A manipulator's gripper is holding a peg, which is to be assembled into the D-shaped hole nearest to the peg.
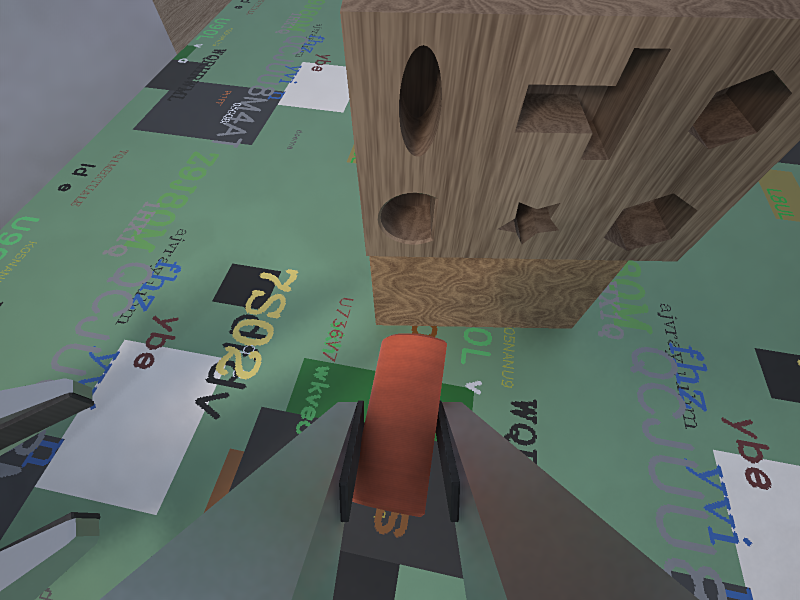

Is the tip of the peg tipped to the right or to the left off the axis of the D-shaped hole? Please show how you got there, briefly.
Tip at (421, 347)
30 mm back along its center line: (403, 456)
If it were straight, that would be at (422, 456)
The difference has a component of 19.3 px to the left
At about 3.9 px/mm, that's 19.3 / 3.9 = 4.9 mm
Its rear end leans asin(4.9 / 30) = 9° that way, so its tip points to the right
Final answer: Right
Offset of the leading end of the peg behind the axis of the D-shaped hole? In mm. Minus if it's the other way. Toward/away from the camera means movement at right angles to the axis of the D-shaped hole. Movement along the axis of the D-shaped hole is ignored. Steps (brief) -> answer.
Tip at (421, 347), D-shaped hole at (413, 220)
Gap along the axis ≈ 48.4 mm
Pushed straight in, it lands at (419, 225)
Its miss has a component of 5.3 px away from the viewer
Scale that way ≈ 1.96 px/mm
Offset = 5.3 / 1.96 = 2.7 mm
Final answer: 2.7
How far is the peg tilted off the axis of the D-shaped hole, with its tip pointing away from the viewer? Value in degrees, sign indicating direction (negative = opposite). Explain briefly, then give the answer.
If it were straight, the peg would be seen about 65° from end-on
It's seen about 71° from end-on
Its rear end leans 71 - 65 = 6° away from the viewer, so its tip points toward the viewer
Final answer: -6
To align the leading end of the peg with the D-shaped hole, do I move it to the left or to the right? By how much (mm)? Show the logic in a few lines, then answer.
Tip at (421, 347), D-shaped hole at (413, 220)
Gap along the axis ≈ 48.4 mm
Pushed straight in, it lands at (419, 225)
Its miss has a component of 5.5 px to the right
Scale that way ≈ 2.78 px/mm
Offset = 5.5 / 2.78 = 2.0 mm
Final answer: Left, 2.0 mm
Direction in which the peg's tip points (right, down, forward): [0.18, -0.89, 0.43]
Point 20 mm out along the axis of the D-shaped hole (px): (414, 265)
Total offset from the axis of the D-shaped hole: 3.4 mm
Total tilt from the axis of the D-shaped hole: 11 deg
